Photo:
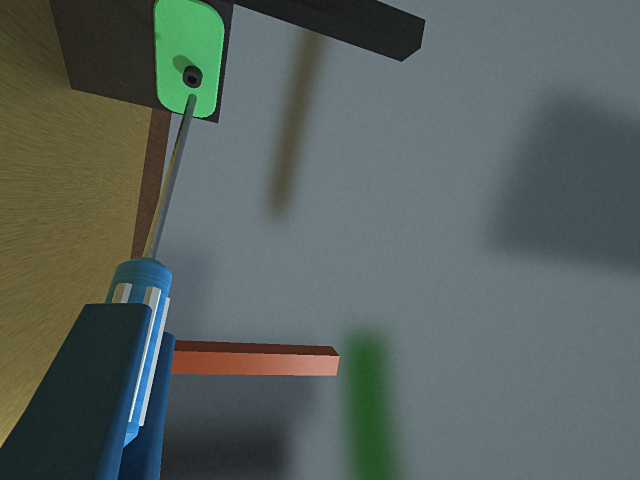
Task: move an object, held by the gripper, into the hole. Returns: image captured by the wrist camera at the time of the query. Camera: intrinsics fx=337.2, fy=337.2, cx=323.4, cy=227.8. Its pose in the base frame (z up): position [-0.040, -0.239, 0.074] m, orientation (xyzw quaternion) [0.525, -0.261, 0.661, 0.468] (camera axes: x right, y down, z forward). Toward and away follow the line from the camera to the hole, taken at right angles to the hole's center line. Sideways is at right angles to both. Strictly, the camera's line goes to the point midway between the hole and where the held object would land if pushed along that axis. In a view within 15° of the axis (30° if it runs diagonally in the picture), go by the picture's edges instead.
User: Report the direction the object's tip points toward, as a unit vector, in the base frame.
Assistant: [0.99, -0.17, 0.00]

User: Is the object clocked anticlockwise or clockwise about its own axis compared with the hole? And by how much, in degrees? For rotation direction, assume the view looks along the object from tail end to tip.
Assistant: Can't tell exactly from this view: somewhere between 8 degrees clockwise and 28 degrees anticlockwise. I'd look again from closer, or from another side.

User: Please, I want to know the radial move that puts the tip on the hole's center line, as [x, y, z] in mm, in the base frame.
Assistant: [-0.1, -0.7, -2.4]

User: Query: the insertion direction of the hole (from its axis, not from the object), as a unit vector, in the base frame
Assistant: [0.99, -0.17, 0.00]

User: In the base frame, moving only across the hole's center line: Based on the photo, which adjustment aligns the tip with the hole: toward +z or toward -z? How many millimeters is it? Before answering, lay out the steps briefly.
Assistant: Move to the right ≈ -2.3 mm, along [-0.03, -0.17, 0.98]
Move further from the camera ≈ 1.1 mm, along [-0.17, -0.97, -0.18]
z: -2.3 × 0.98 + 1.1 × -0.18 = -2.5 mm
Final answer: -z, 2.5 mm

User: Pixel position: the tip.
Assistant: (192,96)

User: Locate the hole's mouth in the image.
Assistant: (191,80)

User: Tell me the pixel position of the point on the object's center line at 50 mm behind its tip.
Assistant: (170,178)

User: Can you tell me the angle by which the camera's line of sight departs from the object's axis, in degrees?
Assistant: 36 degrees

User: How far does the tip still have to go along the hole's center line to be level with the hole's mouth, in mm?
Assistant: 13.0 mm

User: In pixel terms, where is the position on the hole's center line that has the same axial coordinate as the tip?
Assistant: (187,96)

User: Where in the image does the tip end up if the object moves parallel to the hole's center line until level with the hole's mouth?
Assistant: (197,80)

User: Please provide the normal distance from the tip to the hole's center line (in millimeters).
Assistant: 2.5 mm
